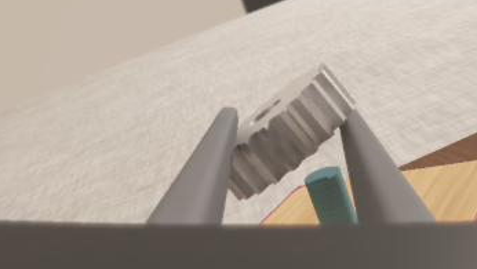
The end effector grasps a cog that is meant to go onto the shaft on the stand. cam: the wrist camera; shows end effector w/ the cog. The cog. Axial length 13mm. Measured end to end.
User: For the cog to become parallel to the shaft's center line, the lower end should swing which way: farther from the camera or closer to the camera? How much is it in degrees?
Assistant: farther, 4°

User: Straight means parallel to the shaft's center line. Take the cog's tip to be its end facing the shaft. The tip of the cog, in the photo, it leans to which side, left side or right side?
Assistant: right

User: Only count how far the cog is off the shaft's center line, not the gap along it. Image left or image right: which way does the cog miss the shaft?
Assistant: Image left

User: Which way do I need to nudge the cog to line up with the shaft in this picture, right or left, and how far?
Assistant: Right, 4 mm
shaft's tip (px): (321, 174)
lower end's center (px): (295, 148)
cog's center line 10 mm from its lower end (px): (271, 119)
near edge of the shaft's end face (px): (324, 180)
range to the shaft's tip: 18.6 cm
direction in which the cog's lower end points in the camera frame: [0.64, 0.76, 0.11]
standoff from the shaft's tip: 8 mm
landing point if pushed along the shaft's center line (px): (306, 177)
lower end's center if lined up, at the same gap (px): (311, 145)
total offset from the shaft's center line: 5 mm
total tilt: 20°
